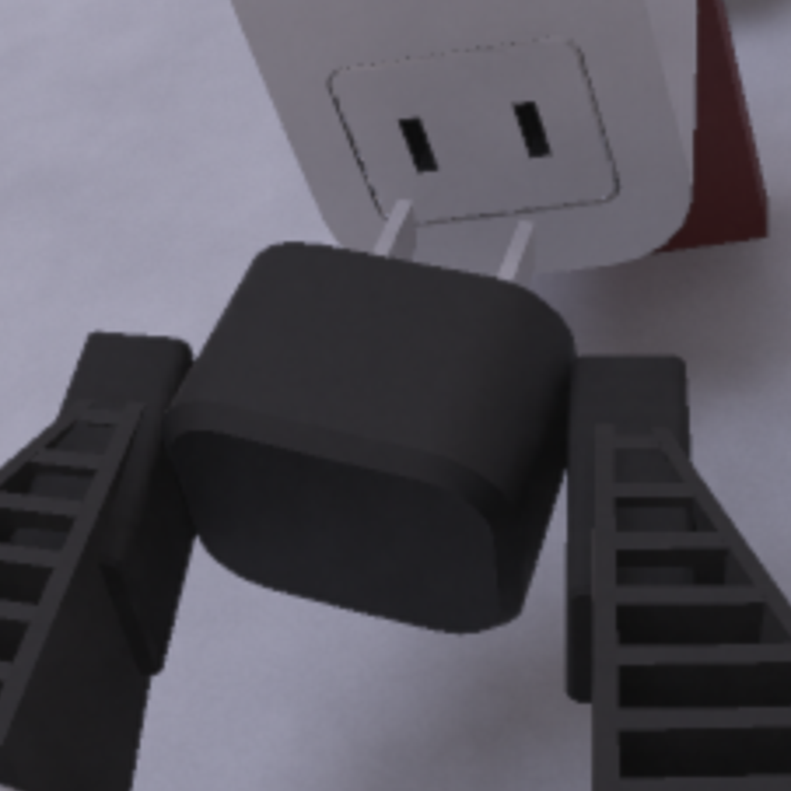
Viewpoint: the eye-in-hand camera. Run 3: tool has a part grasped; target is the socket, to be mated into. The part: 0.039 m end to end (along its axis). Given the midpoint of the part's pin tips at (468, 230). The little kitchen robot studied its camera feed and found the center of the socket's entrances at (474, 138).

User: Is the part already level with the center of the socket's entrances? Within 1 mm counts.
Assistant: No

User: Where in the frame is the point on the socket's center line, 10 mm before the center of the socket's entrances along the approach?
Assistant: (460, 198)

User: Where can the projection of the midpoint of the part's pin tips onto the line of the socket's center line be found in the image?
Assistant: (459, 205)

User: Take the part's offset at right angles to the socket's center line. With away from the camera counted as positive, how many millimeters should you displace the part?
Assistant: -3 mm

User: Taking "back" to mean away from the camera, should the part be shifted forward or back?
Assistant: forward

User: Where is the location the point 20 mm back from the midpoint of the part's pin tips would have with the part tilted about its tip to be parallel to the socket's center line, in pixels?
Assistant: (437, 372)

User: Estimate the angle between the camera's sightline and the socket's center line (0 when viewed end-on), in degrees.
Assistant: 39

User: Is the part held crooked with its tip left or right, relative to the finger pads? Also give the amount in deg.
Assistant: 13° right

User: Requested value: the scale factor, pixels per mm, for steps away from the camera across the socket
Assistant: 7.3

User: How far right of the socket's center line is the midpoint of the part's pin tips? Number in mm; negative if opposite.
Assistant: 1

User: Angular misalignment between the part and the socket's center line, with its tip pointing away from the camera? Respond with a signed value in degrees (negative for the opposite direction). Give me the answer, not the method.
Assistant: -4

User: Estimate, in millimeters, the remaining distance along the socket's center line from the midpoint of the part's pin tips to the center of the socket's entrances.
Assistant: 11 mm

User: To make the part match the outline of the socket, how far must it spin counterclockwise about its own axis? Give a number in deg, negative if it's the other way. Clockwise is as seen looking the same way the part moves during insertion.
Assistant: 14

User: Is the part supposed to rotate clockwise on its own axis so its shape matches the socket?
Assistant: No

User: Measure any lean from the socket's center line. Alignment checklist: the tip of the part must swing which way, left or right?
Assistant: left

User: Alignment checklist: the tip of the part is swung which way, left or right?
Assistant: right

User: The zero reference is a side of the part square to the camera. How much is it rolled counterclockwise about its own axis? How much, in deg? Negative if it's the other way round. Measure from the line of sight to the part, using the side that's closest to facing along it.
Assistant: 19

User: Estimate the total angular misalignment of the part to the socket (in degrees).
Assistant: 9
